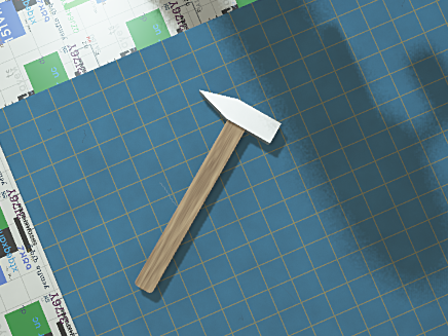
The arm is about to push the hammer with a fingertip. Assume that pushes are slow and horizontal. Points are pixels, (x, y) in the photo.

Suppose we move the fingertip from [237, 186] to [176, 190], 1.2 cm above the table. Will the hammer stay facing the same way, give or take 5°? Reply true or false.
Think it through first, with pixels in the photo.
In the photo, it goes mostly left.
The center of mass is at [237, 128].
The push's line passes below the center of mass.
Pushing left, below the center of mass, turns it clockwise.
Answer: false
